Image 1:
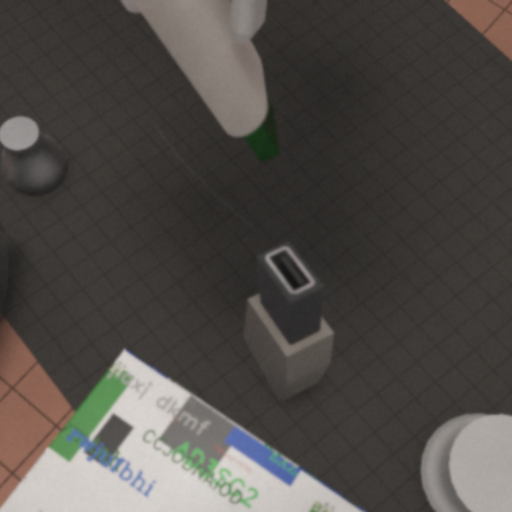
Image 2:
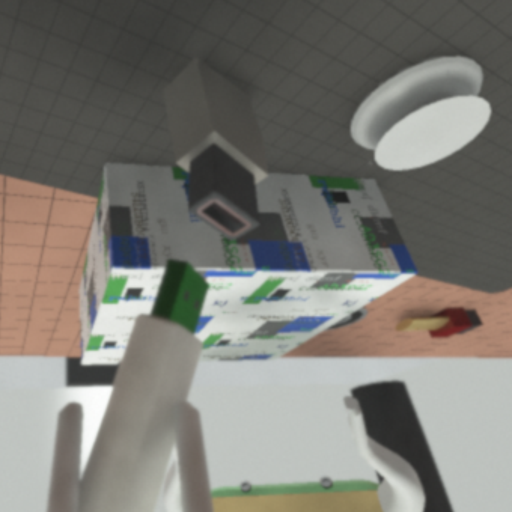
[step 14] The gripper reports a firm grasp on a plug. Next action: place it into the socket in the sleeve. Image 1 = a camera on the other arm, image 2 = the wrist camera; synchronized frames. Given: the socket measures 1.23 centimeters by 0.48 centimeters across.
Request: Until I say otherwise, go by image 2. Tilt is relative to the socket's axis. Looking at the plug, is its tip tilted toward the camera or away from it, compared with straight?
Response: toward
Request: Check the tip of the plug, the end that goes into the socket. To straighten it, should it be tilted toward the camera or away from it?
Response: Away from it
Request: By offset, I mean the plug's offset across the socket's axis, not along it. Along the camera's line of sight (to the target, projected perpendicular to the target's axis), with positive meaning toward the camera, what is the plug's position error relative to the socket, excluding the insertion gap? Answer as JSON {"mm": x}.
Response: {"mm": 12.7}
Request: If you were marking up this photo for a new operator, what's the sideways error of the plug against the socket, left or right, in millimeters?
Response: Left, 7.6 mm
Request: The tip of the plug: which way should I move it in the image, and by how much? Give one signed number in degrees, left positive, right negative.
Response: 16.3°
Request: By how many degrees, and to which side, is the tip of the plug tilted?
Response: 16.3° to the right
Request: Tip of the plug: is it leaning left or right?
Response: Right.
